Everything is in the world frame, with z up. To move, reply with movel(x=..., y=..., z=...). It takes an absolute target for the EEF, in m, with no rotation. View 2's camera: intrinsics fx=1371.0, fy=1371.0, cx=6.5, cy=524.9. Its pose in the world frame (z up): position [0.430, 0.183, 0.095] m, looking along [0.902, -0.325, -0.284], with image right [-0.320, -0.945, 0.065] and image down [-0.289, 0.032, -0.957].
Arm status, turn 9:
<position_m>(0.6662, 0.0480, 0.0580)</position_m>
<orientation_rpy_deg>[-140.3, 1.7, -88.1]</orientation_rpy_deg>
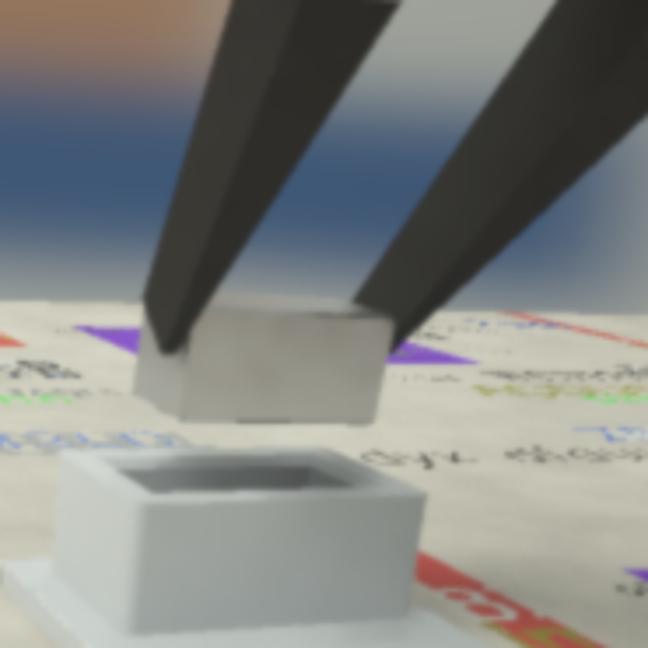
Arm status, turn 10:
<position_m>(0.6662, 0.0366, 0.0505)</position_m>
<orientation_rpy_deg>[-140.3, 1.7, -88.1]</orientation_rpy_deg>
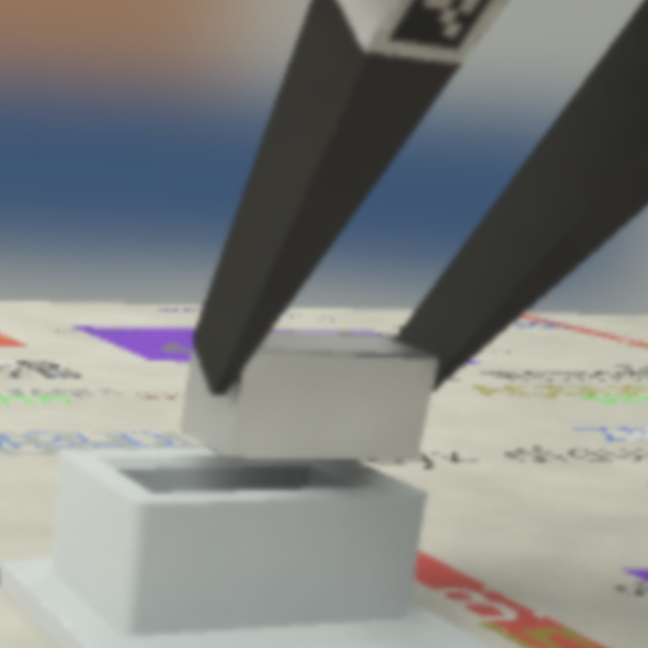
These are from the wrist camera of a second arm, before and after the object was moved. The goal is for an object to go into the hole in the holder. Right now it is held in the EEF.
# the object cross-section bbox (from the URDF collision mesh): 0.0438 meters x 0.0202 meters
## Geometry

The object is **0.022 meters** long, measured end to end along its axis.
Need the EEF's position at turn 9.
(0.6662, 0.0480, 0.0580)
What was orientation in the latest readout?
[-140.3, 1.7, -88.1]
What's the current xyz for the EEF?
(0.6662, 0.0366, 0.0505)
